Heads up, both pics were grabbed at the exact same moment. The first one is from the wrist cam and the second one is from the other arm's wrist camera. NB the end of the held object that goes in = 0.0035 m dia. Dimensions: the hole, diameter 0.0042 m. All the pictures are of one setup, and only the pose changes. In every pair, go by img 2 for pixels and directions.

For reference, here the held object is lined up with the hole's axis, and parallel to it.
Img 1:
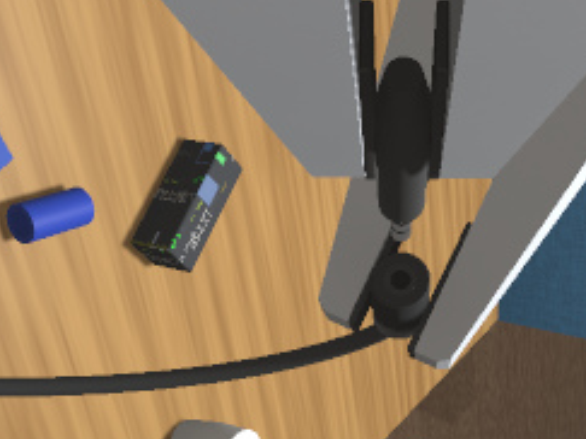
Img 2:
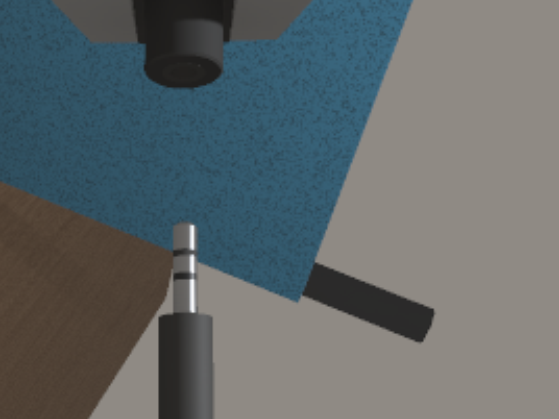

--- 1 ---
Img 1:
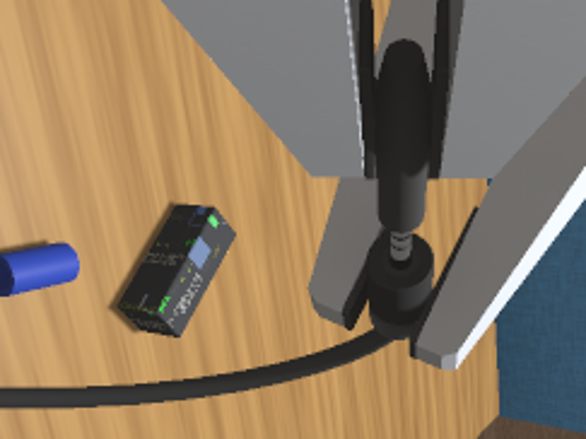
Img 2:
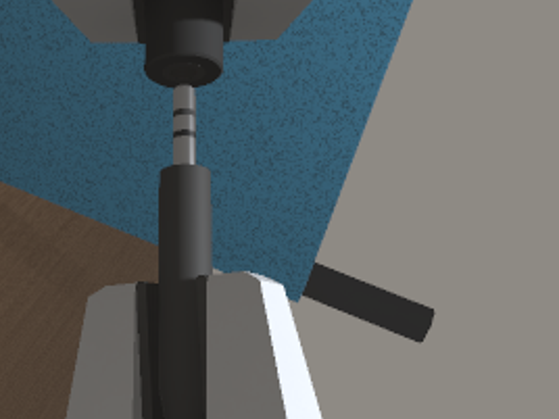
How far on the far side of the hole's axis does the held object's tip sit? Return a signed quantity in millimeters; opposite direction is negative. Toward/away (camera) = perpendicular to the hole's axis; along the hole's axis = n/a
0.0
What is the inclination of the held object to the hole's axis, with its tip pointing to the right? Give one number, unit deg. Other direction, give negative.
-0.1
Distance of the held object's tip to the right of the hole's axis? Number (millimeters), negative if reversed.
0.0
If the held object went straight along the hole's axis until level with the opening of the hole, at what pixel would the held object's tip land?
(184, 72)

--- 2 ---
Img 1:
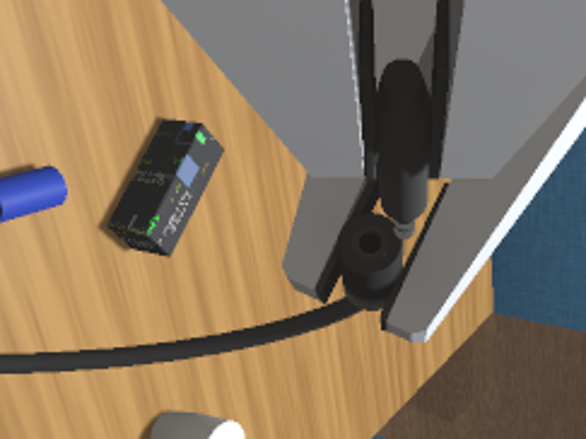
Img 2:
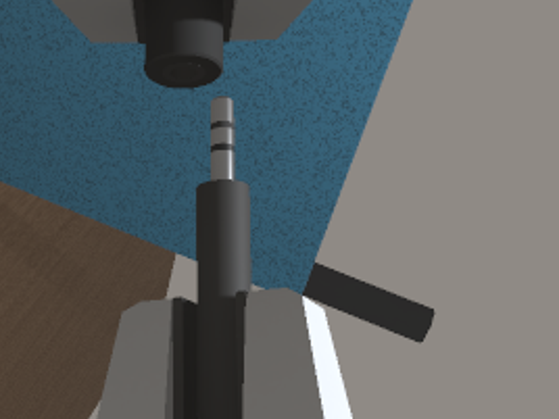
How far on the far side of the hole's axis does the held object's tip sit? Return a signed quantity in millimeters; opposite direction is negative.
-2.4
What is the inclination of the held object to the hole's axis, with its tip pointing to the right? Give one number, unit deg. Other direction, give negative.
0.5
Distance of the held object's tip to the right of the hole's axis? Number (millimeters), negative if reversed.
5.8
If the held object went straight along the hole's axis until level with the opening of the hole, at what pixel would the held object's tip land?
(221, 64)

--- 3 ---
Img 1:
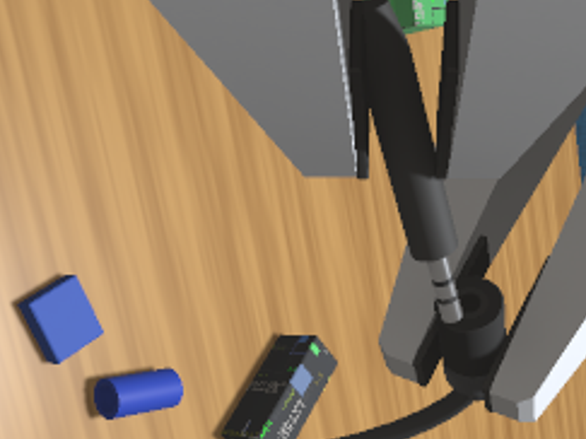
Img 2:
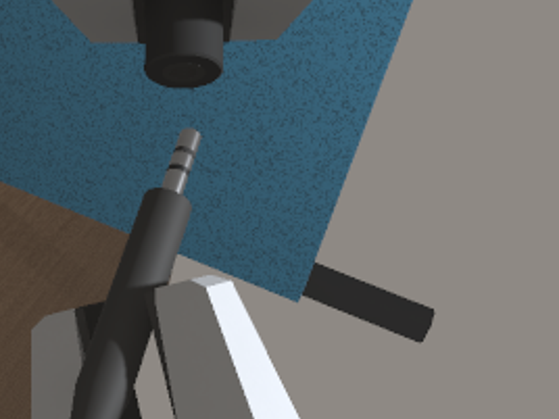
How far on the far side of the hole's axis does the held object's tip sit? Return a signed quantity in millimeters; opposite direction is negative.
8.0
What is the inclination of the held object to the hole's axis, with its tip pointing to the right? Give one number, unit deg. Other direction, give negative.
15.8
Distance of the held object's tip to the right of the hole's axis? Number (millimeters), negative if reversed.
1.2
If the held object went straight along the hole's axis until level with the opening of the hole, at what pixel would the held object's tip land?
(191, 94)
